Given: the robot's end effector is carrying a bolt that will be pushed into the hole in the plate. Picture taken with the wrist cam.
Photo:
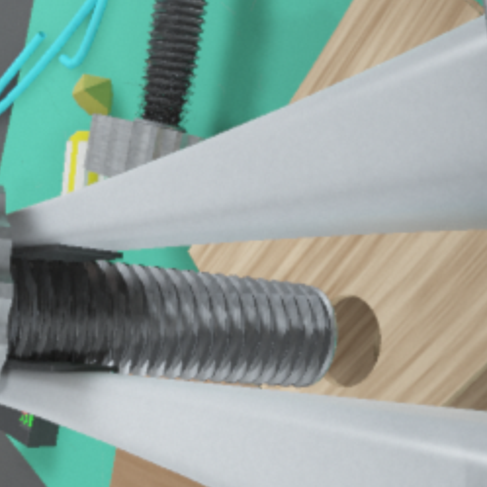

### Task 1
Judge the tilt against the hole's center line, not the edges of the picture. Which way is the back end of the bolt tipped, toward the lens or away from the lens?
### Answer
Away from the lens
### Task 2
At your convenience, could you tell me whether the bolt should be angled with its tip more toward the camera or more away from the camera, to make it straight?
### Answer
Away
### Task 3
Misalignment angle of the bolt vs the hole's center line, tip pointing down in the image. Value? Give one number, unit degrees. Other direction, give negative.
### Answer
1
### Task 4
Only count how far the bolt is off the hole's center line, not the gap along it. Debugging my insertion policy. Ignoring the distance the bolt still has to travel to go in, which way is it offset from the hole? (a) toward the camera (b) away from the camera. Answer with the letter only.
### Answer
a
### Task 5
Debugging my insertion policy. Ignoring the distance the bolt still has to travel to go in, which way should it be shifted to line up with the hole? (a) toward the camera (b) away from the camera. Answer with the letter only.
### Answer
b
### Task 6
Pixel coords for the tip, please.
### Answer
[308, 336]
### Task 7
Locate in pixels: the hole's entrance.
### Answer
[345, 341]
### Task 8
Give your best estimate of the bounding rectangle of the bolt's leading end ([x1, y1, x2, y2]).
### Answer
[282, 289, 337, 384]
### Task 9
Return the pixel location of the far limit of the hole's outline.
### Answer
[311, 338]
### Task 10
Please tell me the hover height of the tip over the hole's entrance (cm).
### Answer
2.51
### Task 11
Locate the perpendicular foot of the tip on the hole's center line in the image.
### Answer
[273, 334]
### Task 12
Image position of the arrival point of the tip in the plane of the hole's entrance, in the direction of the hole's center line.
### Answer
[379, 342]
